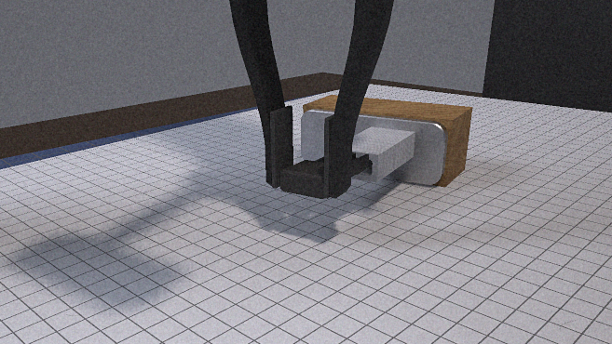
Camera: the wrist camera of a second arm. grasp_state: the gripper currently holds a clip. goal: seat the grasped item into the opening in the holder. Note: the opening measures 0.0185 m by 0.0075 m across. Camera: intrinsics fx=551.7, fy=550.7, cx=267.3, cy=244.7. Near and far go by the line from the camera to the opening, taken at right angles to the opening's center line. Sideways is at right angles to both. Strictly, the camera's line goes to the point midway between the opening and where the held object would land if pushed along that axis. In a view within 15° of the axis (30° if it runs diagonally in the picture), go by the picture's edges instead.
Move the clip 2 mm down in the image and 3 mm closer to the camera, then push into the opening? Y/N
No. That move goes the wrong way. Move the clip 2 mm down in the image and 3 mm farther from the camera. Then push it straight in.

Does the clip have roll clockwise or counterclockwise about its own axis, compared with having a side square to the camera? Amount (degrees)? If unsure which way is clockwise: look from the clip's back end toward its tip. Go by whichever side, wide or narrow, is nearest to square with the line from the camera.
clockwise, 32 degrees

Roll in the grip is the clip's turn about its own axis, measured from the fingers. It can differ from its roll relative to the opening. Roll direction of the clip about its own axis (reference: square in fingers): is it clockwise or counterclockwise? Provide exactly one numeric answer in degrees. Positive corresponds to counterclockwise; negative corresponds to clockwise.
0

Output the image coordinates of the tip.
(352, 159)

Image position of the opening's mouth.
(353, 165)

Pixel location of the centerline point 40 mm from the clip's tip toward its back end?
(306, 182)

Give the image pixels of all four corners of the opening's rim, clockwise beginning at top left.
(334, 154), (372, 159), (371, 176), (334, 170)

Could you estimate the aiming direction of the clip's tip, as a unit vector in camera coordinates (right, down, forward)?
[0.56, -0.34, 0.75]

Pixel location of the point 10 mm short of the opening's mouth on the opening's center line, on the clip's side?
(342, 171)

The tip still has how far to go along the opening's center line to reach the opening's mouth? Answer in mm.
2 mm

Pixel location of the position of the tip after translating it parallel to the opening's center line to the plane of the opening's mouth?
(354, 157)

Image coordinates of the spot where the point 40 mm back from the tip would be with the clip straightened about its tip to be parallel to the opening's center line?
(306, 185)
